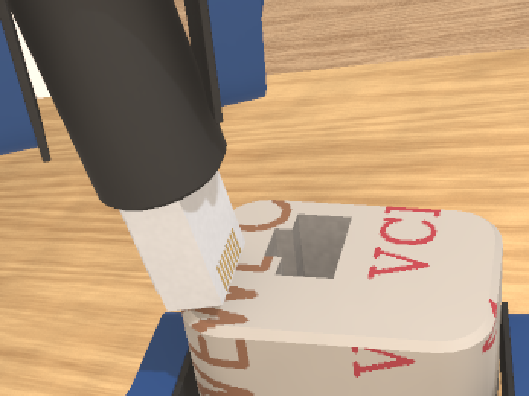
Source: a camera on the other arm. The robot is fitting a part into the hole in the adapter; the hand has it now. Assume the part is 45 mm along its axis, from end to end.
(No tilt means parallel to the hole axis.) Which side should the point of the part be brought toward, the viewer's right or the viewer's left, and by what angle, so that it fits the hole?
The viewer's left, 9.8°
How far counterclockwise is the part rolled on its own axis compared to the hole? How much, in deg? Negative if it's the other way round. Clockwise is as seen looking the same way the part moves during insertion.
+2.7
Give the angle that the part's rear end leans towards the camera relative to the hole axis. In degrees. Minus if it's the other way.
-4.3
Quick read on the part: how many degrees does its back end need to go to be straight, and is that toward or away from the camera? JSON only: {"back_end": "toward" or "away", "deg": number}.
{"back_end": "toward", "deg": 4.3}
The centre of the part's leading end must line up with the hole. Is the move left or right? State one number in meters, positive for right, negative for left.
+0.013
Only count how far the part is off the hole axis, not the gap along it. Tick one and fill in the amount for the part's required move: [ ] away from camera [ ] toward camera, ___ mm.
Away from camera, 4 mm
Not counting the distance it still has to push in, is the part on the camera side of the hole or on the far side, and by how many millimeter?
On the camera side, 4 mm.
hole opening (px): [314, 245]
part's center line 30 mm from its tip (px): [113, 49]
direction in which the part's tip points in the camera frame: [0.20, 0.81, 0.55]
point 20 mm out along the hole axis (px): [299, 106]
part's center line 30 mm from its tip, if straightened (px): [164, 49]
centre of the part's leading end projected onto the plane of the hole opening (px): [210, 284]
